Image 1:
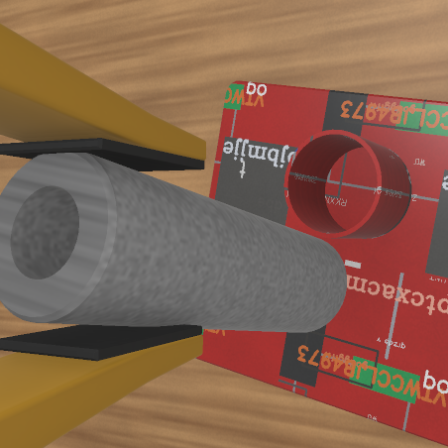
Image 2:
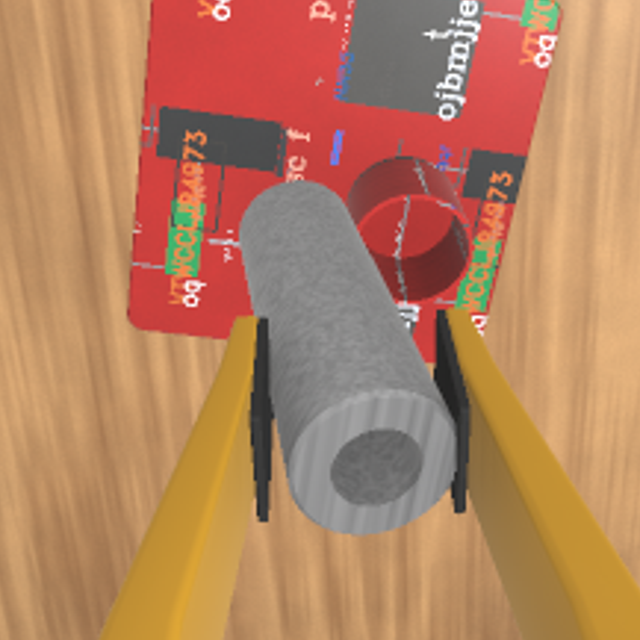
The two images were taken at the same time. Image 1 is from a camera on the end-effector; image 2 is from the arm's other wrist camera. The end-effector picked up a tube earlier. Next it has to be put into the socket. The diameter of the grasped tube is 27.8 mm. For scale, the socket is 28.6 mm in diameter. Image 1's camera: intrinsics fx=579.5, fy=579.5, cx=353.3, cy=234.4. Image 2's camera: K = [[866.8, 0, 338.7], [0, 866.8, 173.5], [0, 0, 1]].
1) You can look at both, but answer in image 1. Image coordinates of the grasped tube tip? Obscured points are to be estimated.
(302,283)

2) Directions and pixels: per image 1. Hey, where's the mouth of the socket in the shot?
(331,183)

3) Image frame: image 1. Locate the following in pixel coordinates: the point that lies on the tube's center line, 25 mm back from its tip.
(255,274)

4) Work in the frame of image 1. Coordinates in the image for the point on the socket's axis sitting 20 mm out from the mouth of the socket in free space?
(296,176)

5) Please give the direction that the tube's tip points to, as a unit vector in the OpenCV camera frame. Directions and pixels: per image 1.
[0.39, 0.17, 0.90]

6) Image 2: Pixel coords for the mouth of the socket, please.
(412,251)

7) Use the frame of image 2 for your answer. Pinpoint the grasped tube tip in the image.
(295,233)

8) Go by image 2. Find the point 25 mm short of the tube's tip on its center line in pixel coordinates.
(312,281)

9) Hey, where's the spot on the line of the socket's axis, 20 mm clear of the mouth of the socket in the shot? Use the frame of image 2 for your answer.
(422,290)

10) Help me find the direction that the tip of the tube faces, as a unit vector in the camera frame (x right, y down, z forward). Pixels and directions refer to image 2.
[-0.19, -0.36, 0.91]

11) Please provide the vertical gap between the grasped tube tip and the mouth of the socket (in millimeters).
2.4

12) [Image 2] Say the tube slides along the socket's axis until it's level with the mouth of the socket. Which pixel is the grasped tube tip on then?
(296,228)

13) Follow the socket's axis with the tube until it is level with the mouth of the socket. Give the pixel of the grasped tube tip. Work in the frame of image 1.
(306,283)

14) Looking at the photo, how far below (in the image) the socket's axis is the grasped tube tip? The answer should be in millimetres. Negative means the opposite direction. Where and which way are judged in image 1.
+29.0

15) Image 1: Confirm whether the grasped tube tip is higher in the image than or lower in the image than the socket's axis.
Lower

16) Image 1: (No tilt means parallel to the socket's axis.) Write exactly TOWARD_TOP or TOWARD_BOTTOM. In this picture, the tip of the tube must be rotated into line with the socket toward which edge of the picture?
TOWARD_TOP

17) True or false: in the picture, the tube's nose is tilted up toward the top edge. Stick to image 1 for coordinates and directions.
False

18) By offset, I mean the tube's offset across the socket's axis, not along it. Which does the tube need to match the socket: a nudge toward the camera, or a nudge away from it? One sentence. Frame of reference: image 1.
It needs a nudge toward the camera.

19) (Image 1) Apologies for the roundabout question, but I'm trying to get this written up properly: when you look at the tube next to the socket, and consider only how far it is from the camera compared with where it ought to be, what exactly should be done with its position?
Move it closer to the camera

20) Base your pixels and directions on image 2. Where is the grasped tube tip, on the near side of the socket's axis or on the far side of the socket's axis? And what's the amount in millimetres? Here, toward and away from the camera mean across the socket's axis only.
9.8 mm to the near side
